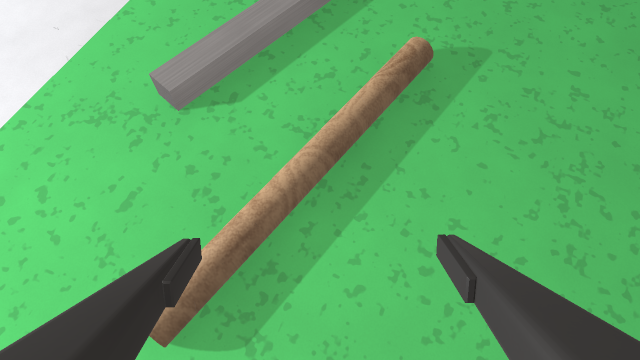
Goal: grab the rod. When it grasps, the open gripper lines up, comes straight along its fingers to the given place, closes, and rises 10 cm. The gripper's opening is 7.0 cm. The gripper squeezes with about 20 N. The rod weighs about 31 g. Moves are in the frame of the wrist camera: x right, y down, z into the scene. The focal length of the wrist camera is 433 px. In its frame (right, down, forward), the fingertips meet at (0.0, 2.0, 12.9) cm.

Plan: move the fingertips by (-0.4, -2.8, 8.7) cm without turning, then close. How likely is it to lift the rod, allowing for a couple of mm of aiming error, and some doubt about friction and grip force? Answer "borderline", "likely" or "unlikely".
unlikely

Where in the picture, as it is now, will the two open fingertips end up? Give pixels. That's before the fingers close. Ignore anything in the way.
(241, 164) and (381, 162)

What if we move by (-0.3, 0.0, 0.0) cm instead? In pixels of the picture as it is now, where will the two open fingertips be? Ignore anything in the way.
(191, 248) and (426, 244)

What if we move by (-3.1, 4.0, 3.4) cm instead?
(145, 338) and (330, 335)

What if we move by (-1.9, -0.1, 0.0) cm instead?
(137, 244) and (372, 241)

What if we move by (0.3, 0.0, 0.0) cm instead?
(210, 248) and (445, 244)

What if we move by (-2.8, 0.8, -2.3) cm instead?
(59, 297) and (346, 293)

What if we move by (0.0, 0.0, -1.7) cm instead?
(183, 258) and (454, 254)

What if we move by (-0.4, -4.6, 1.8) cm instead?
(205, 103) and (411, 100)

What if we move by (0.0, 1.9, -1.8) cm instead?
(182, 332) and (455, 328)
